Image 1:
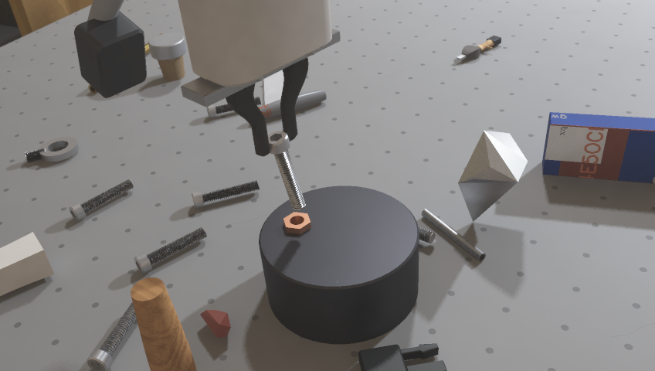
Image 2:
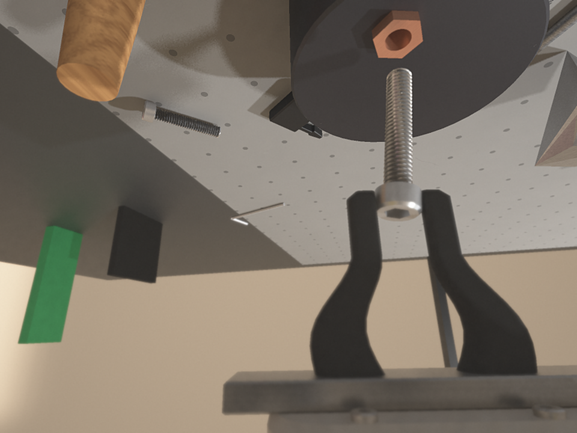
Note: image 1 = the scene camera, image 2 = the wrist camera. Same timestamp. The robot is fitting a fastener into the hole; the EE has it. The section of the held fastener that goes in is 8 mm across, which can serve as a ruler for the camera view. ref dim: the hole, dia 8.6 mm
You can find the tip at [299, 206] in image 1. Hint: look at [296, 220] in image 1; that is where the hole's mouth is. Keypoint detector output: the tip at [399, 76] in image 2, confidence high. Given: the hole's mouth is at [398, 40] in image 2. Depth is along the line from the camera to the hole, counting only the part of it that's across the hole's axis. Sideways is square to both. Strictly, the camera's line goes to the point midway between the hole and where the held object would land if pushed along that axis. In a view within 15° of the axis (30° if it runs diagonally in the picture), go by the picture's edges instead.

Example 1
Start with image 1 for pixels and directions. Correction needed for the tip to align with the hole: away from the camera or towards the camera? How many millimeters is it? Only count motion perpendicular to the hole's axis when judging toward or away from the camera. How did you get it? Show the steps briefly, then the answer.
Image 1: tip at [299, 206], hole at [296, 220]
Image 2: tip at [399, 76], hole at [398, 40]
Let g be the gap along the axis, d the offset away from image 1's camera, and s the offset to the right in image 1
s ≈ 2.2 mm
In image 1 it looks 7.7 mm out along the axis: 0.79 g + 0.61 d = 7.7
In image 2 it looks -1.5 mm across the axis (right is positive): 0.91 d + 0.41 s = -1.5
Solving: g = 11.8 mm, d = -2.6 mm
Answer: Away, 2.6 mm
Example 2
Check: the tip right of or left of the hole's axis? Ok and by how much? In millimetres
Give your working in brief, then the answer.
Tip at [299, 206], hole at [296, 220]
Gap along the axis ≈ 11.9 mm
Pushed straight in, it lands at [301, 222]
Its miss has a component of 3.8 px right
Scale that way ≈ 1.71 px/mm
Offset = 3.8 / 1.71 = 2.2 mm
Answer: Right, 2.2 mm
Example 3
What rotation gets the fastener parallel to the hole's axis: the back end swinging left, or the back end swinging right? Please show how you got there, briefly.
Tip at [299, 206]
30 mm back along its center line: [285, 165]
If it were straight, that would be at [293, 162]
The difference has a component of 8.5 px left
At about 1.85 px/mm, that's 8.5 / 1.85 = 4.6 mm
Its back end leans asin(4.6 / 30) = 9° that way, so its tip points right
Answer: Right
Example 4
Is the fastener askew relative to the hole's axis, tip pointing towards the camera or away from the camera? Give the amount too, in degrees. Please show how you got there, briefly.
If it were straight, the fastener would be seen about 53° from end-on
It's seen about 50° from end-on
Its back end leans 53 - 50 = 3° towards the camera, so its tip points away from the camera
Answer: Away, 3 degrees
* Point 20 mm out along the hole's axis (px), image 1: [293, 192]
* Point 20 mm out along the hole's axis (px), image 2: [406, 89]
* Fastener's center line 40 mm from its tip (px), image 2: [397, 183]
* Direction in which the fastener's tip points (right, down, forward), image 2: [0.14, -0.92, 0.38]
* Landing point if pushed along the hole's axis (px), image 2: [394, 48]
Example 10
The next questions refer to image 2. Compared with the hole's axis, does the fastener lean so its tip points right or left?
Right
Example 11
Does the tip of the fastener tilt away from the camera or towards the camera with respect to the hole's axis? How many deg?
Away, 7 degrees
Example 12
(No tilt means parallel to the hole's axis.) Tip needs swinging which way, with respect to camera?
Toward the camera.
